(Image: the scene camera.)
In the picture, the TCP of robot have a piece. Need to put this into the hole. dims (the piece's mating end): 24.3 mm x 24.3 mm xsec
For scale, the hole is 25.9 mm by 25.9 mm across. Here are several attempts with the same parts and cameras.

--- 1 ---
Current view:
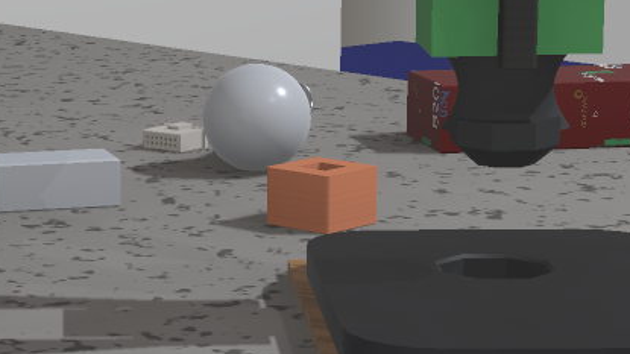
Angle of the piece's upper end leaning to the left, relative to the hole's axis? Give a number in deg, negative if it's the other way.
0

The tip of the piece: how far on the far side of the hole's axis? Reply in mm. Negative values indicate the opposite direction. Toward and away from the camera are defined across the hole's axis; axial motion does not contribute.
-2.3

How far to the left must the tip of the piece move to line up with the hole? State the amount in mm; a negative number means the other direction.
1.4
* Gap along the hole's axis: 26.1 mm

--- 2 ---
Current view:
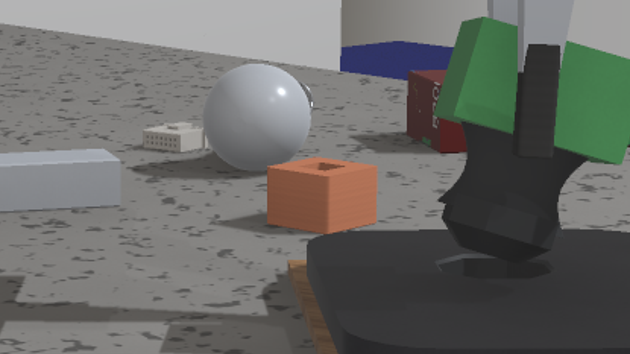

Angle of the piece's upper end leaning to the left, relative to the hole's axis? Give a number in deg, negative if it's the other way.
-15

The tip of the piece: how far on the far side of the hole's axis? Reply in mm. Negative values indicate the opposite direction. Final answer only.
-26.7

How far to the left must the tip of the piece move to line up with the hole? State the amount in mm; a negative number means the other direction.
-1.5
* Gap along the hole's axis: 8.5 mm

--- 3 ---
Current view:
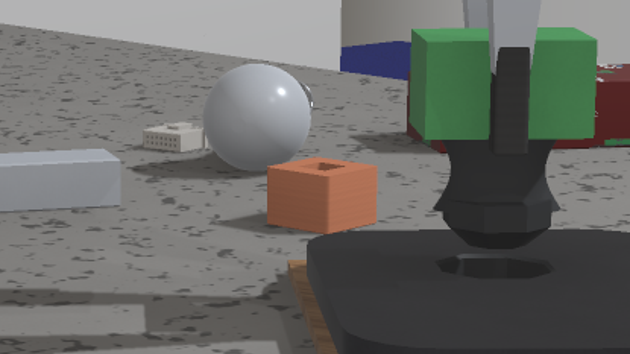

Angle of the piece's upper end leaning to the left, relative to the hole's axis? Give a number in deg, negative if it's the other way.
0

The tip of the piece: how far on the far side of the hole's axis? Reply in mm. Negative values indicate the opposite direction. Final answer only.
0.0

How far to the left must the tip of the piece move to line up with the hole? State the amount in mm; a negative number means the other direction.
0.0
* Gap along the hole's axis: 5.7 mm

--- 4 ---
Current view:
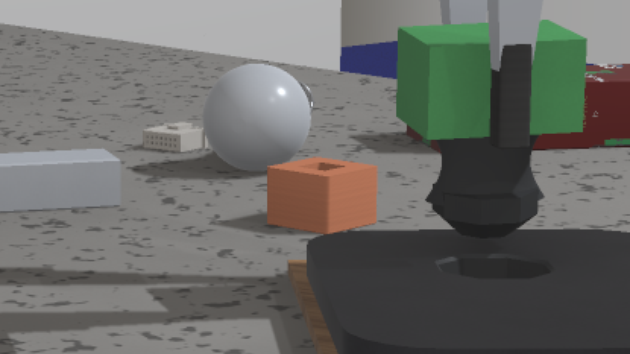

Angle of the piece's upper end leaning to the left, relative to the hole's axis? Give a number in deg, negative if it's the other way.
0

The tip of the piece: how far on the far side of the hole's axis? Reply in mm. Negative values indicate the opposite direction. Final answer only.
23.9

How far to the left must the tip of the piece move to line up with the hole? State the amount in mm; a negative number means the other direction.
-3.0
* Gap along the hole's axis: 3.8 mm

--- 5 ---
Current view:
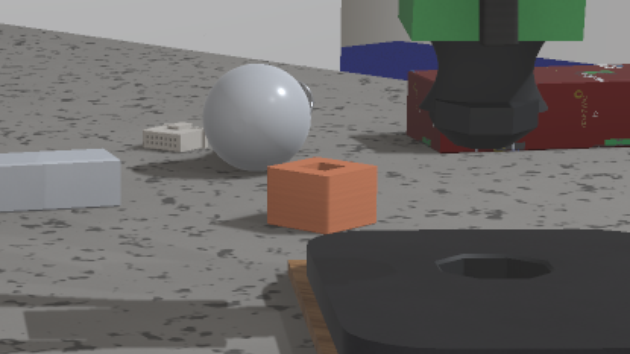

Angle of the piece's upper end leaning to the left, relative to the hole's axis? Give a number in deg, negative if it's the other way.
-2

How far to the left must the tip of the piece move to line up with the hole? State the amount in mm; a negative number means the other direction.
-4.0
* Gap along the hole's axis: 30.7 mm
